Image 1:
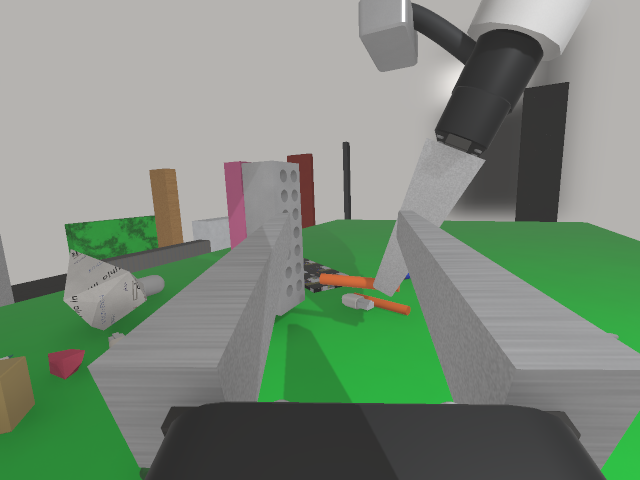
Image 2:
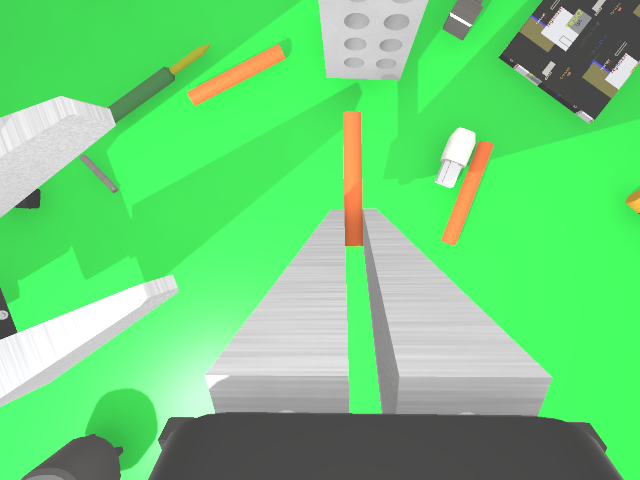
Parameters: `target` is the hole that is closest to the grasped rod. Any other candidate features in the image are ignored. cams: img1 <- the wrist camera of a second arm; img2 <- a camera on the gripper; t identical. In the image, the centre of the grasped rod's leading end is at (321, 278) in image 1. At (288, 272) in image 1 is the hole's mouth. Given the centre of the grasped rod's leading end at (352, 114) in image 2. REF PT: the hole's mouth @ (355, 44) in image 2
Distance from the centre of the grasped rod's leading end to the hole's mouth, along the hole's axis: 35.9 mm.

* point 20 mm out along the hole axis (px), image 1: (306, 274)
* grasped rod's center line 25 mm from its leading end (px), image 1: (346, 281)
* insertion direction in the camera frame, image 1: [-0.89, -0.04, 0.45]
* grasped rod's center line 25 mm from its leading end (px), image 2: (352, 160)
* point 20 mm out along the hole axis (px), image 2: (352, 82)
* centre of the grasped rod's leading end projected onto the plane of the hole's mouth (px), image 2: (356, 47)
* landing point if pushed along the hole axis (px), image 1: (289, 275)

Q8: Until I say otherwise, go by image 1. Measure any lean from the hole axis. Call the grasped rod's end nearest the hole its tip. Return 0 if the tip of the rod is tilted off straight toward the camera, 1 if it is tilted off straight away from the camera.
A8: 0

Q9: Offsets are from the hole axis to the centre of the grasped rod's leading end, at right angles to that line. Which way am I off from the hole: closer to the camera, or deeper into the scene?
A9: Deeper into the scene.

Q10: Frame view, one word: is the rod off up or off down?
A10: down

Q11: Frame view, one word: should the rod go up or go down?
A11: up
